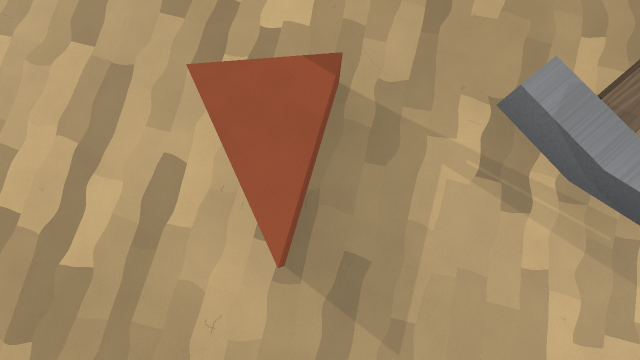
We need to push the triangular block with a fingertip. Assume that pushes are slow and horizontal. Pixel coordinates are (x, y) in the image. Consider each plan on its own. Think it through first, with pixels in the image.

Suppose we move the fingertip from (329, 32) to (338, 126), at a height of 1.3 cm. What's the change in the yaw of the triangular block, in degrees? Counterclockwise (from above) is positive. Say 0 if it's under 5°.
Center of mass: (272, 133)
Looking along the push, its line passes 3.4 cm left of the center of mass.
Pushing on the left turns it clockwise.
Answer: -34

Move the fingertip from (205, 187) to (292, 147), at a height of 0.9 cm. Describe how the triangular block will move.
Center of mass: (272, 133)
Looking along the push, its line passes 0.9 cm right of the center of mass.
Pushing on the right turns it counterclockwise.
Answer: It slides, and turns counterclockwise by about 40° (seen from above).

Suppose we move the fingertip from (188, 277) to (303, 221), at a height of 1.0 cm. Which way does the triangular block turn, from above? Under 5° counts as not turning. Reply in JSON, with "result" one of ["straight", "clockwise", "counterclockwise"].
Center of mass: (272, 133)
Looking along the push, its line passes 4.7 cm right of the center of mass.
Pushing on the right turns it counterclockwise.
Answer: {"result": "counterclockwise"}

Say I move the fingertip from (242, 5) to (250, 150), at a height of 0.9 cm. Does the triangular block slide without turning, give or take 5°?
Center of mass: (272, 133)
Looking along the push, its line passes 1.3 cm right of the center of mass.
Pushing on the right turns it counterclockwise.
Answer: No

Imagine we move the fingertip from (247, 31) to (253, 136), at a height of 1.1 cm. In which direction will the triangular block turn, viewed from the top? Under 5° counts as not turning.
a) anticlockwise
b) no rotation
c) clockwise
Center of mass: (272, 133)
Looking along the push, its line passes 1.1 cm right of the center of mass.
Pushing on the right turns it counterclockwise.
Answer: a
